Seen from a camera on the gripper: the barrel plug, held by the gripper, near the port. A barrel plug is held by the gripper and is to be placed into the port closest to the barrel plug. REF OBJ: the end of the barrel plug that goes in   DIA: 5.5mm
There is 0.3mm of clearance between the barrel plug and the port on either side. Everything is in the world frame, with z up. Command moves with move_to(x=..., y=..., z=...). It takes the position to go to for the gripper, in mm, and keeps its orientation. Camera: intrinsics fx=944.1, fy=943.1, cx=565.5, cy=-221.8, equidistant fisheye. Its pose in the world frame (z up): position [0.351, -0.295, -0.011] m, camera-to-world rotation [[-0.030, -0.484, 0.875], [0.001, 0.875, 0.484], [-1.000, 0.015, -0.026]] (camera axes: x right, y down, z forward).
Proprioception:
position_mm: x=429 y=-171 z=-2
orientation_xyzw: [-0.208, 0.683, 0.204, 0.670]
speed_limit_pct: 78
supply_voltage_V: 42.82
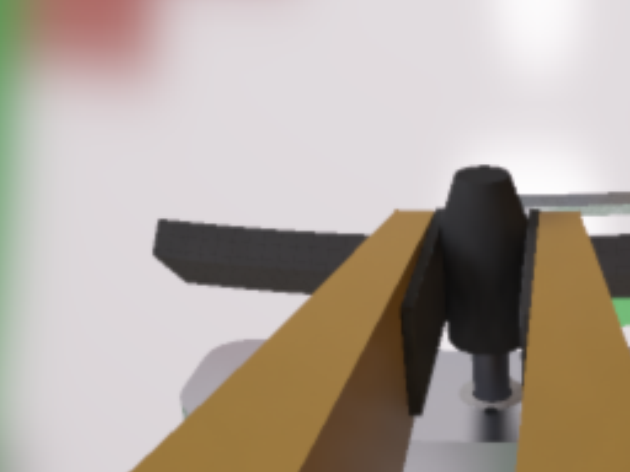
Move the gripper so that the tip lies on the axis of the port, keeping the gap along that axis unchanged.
move_to(x=431, y=-170, z=-2)
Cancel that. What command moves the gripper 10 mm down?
move_to(x=429, y=-171, z=-12)
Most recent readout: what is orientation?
[-0.208, 0.683, 0.204, 0.670]
